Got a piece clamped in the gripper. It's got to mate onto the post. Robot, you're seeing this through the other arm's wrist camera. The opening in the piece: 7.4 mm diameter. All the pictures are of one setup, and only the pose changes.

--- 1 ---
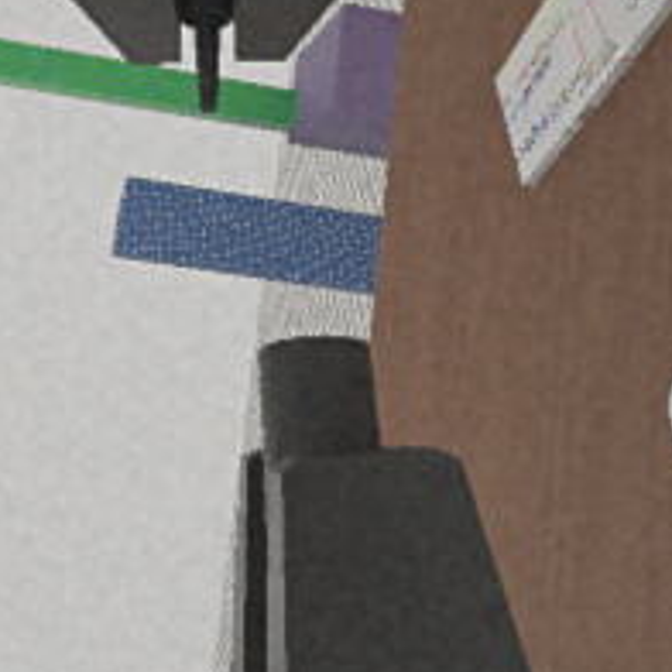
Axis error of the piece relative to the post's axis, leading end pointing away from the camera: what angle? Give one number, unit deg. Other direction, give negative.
8

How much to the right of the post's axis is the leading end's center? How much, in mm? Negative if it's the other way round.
10

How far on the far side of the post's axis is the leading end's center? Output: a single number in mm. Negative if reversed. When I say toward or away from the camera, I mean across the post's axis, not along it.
3

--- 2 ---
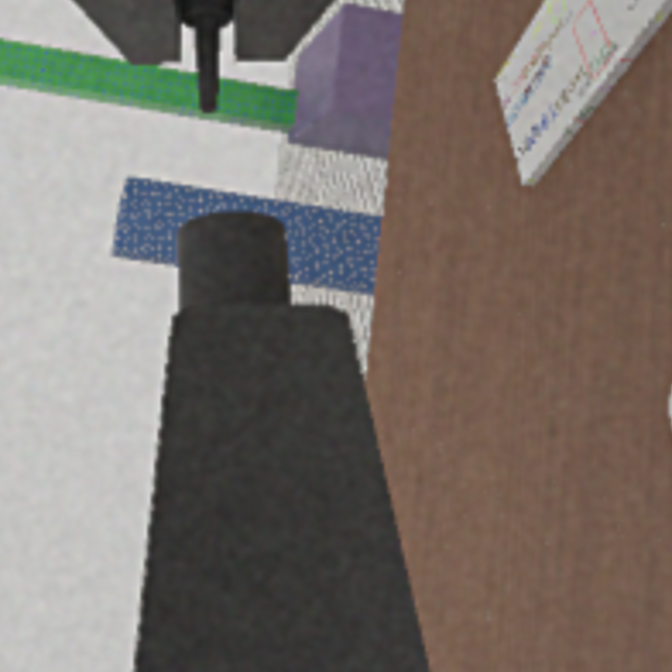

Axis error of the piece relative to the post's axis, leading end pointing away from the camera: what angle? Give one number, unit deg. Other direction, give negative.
8

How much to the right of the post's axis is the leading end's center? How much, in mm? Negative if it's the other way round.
2

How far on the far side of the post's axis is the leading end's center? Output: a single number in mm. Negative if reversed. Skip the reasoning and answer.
1
